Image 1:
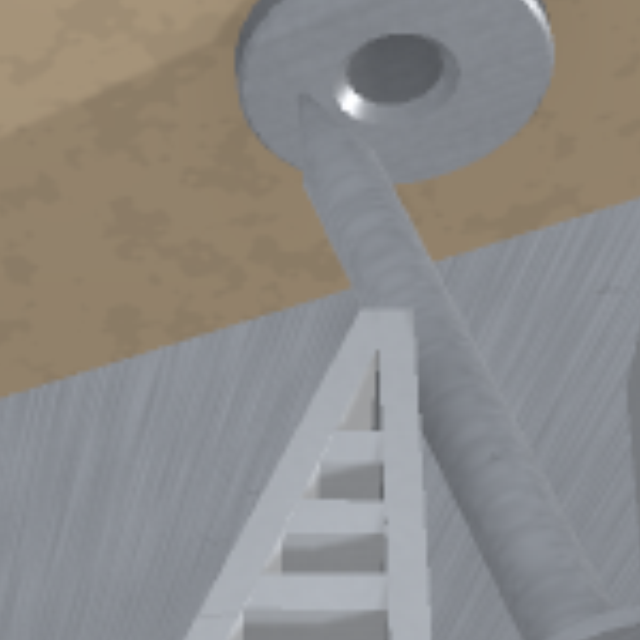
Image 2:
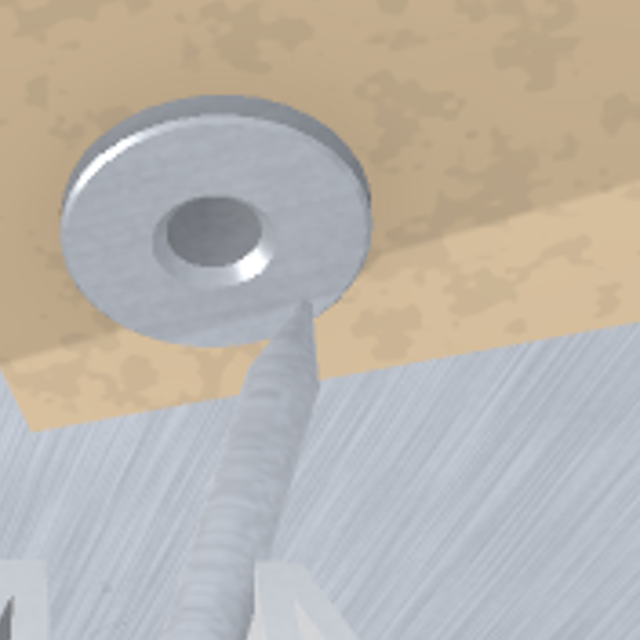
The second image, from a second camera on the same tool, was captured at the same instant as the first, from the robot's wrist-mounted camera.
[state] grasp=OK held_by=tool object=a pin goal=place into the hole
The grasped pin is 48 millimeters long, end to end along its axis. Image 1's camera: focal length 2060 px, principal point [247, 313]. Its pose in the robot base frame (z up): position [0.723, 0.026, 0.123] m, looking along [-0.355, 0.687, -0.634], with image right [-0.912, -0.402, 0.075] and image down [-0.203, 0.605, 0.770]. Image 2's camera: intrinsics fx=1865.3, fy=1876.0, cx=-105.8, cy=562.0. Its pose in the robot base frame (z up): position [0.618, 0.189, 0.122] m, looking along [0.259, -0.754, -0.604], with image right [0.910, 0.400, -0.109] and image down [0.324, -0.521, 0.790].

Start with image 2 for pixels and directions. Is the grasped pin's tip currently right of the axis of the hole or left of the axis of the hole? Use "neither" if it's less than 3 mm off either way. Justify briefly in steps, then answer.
Tip at [306, 304], hole at [213, 242]
Gap along the axis ≈ 3.3 mm
Pushed straight in, it lands at [305, 272]
Its miss has a component of 91.4 px right
Scale that way ≈ 14.2 px/mm
Offset = 91.4 / 14.2 = 6.4 mm
Answer: Right

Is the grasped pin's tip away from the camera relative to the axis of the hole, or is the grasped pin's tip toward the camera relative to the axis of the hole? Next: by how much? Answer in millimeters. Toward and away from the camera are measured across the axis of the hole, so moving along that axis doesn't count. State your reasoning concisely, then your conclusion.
Image 2: tip at [306, 304], hole at [213, 242]
Image 1: tip at [302, 96], hole at [396, 80]
Let g be the gap along the axis, d the offset away from image 2's camera, and s the offset to the right in image 2
s ≈ 6.4 mm
In image 2 it looks 4.4 mm out along the axis: 0.68 g + 0.74 d - 0.03 s = 4.4
In image 1 it looks -0.1 mm out along the axis: 0.71 g - 0.71 d - 0.01 s = -0.1
Solving: g = 3.2 mm, d = 3.3 mm
Answer: 3.3 mm away

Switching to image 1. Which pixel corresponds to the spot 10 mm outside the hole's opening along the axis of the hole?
[415, 186]

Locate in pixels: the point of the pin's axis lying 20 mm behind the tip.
[408, 306]

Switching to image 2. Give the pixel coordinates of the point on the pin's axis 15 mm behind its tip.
[257, 462]

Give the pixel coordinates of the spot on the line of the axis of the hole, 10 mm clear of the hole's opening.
[212, 343]

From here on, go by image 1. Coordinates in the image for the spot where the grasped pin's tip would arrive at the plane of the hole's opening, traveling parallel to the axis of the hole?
[298, 62]

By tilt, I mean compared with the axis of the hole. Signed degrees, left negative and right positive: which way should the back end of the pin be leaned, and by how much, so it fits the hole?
-14°

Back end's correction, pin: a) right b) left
b
